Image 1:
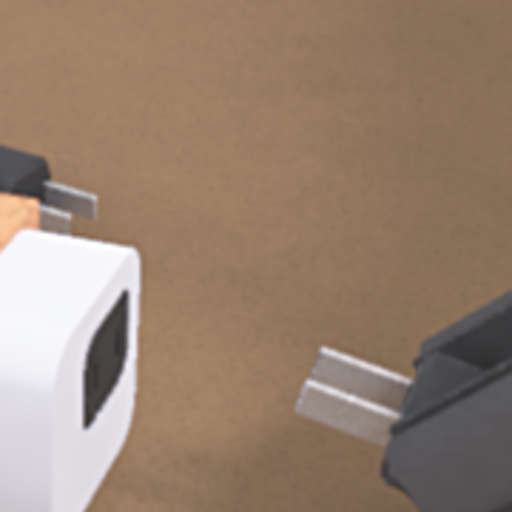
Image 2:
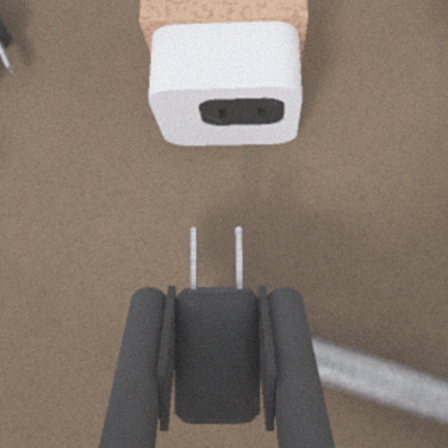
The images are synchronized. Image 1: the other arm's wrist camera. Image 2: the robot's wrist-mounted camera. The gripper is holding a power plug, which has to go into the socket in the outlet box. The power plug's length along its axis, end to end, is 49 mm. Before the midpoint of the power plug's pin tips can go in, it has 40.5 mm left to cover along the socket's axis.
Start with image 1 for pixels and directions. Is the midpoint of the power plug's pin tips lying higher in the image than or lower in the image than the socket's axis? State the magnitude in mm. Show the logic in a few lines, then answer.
Leading end at [308, 378], socket at [107, 359]
Gap along the axis ≈ 40.5 mm
Pushed straight in, it lands at [95, 334]
Its miss has a component of 22.5 px up in the image
Scale that way ≈ 5.15 px/mm
Offset = 22.5 / 5.15 = 4.4 mm
Final answer: Higher, 4.4 mm
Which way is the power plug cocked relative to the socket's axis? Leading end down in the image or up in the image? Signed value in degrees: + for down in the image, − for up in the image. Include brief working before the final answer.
Leading end at [308, 378]
10 mm back along its center line: [362, 399]
If it were straight, that would be at [364, 390]
The difference has a component of 9.1 px down in the image
At about 5.64 px/mm, that's 9.1 / 5.64 = 1.6 mm
Its tail end leans asin(1.6 / 10) = 9° that way, so its leading end points up in the image
Final answer: -9
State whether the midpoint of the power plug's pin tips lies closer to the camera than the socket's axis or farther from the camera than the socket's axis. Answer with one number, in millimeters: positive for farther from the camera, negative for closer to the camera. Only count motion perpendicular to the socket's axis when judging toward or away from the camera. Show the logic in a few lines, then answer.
Image 1: leading end at [308, 378], socket at [107, 359]
Image 2: leading end at [216, 227], socket at [242, 112]
Let g be the gap along the axis, d the offset away from image 1's camera, and s the offset downward in image 1
s ≈ -4.4 mm
In image 1 it looks 35.8 mm out along the axis: 0.96 g + 0.27 d = 35.8
In image 2 it looks -7.8 mm across the axis (right is positive): 0.84 d - 0.54 s = -7.8
Solving: g = 40.7 mm, d = -12.1 mm
Final answer: -12.1
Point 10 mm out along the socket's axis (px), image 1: [155, 370]
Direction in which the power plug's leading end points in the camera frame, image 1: [-0.89, -0.36, 0.26]
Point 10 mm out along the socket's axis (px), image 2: [242, 141]
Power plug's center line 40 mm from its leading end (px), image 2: [217, 376]
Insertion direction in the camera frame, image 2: [0.01, -0.92, 0.39]
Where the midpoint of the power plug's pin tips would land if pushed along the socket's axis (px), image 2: [217, 99]
